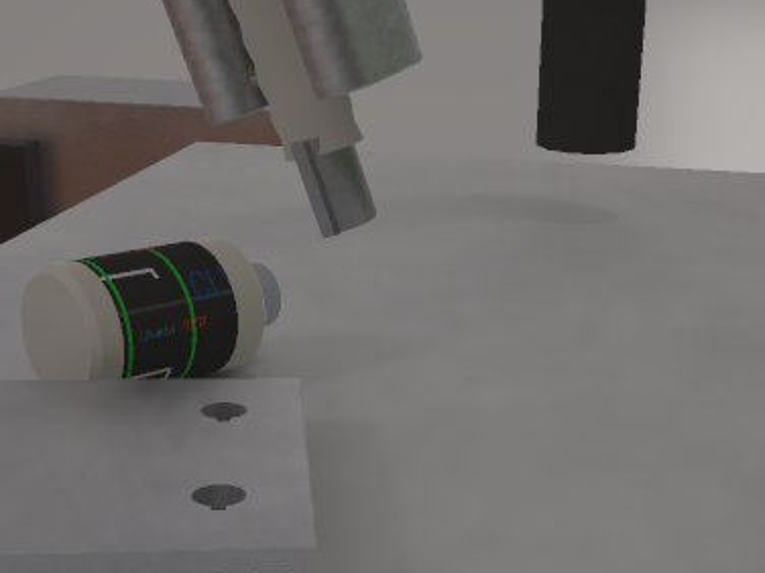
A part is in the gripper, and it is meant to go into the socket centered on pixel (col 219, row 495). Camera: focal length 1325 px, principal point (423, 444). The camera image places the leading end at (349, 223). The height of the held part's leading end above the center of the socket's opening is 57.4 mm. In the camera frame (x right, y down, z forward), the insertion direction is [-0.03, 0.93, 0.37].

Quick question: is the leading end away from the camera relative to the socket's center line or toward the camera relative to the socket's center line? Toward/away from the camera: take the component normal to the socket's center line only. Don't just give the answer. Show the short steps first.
Leading end at (349, 223), socket at (219, 495)
Gap along the axis ≈ 57.4 mm
Pushed straight in, it lands at (345, 514)
Its miss has a component of 20.2 px toward the camera
Scale that way ≈ 2.08 px/mm
Offset = 20.2 / 2.08 = 9.7 mm
Final answer: Toward
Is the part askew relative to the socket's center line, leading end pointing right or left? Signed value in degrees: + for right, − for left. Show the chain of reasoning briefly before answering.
Leading end at (349, 223)
30 mm back along its center line: (292, 58)
If it were straight, that would be at (352, 50)
The difference has a component of 59.3 px left
At about 5.85 px/mm, that's 59.3 / 5.85 = 10.1 mm
Its top leans asin(10.1 / 30) = 20° that way, so its leading end points right
Final answer: 20
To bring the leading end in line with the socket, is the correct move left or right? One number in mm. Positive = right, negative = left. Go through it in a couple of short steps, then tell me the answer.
Leading end at (349, 223), socket at (219, 495)
Gap along the axis ≈ 57.4 mm
Pushed straight in, it lands at (345, 514)
Its miss has a component of 126.7 px right
Scale that way ≈ 5.08 px/mm
Offset = 126.7 / 5.08 = 24.9 mm
Final answer: -24.9
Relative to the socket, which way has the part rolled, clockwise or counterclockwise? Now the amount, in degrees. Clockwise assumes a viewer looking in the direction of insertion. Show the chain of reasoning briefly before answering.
Across its leading end, its midline runs from (327, 227) to (372, 219)
Matched to the socket, that would run from (323, 232) to (376, 214)
So it's rolled about 37° clockwise
Final answer: Clockwise, 37 deg
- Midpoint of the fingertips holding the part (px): (313, 93)
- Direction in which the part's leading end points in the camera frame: [0.31, 0.88, 0.36]
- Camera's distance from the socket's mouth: 26.9 cm
